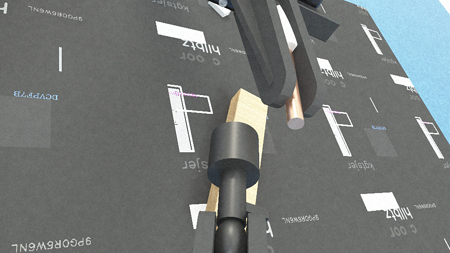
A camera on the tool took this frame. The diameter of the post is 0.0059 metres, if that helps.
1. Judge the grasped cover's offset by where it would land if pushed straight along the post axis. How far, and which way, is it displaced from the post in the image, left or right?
22 mm left

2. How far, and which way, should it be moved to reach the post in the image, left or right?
22 mm right

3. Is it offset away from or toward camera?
Away

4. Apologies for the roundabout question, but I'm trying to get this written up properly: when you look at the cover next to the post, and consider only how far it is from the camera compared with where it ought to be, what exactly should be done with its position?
Move it closer to the camera

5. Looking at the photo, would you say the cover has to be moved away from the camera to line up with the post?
No
